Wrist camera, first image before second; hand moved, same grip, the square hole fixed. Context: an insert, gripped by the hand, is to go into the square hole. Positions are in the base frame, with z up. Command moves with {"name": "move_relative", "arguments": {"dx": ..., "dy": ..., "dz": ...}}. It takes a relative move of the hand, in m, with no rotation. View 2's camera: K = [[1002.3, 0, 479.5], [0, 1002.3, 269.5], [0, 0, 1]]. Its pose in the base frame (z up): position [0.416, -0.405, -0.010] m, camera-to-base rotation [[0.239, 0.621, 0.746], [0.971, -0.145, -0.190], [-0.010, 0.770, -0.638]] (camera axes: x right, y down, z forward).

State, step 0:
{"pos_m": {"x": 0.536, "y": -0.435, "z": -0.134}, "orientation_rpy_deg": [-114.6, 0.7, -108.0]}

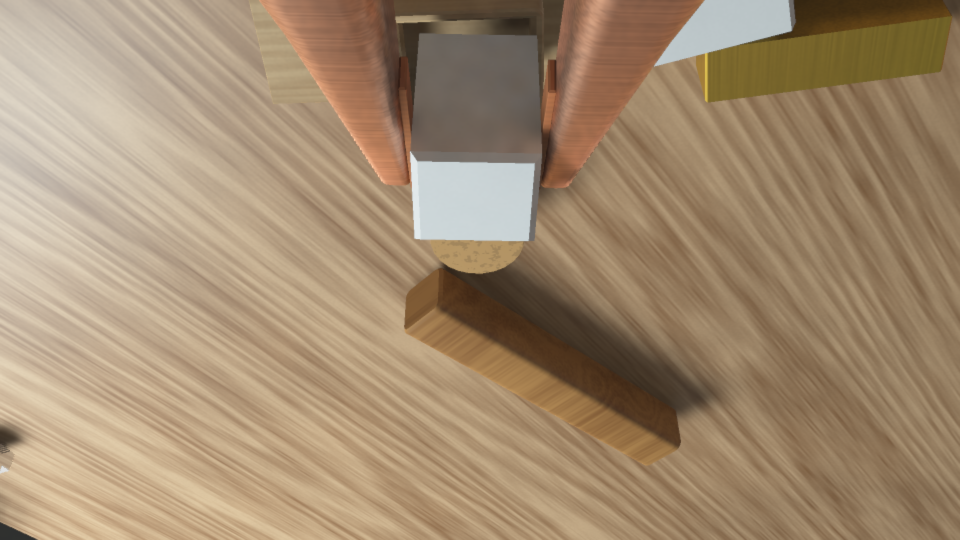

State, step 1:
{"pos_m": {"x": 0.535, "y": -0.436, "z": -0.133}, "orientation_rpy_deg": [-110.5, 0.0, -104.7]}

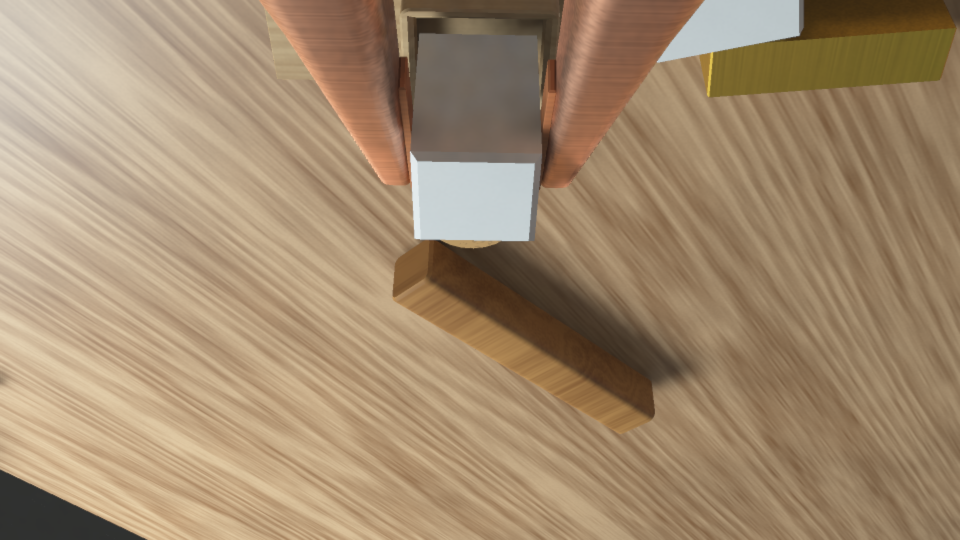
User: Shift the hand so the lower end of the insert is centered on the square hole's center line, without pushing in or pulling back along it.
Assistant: {"name": "move_relative", "arguments": {"dx": 0.001, "dy": 0.000, "dz": 0.000}}
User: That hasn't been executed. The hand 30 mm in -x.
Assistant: {"name": "move_relative", "arguments": {"dx": -0.030, "dy": 0.000, "dz": 0.000}}
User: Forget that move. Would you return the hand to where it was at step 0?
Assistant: {"name": "move_relative", "arguments": {"dx": 0.001, "dy": 0.001, "dz": -0.001}}
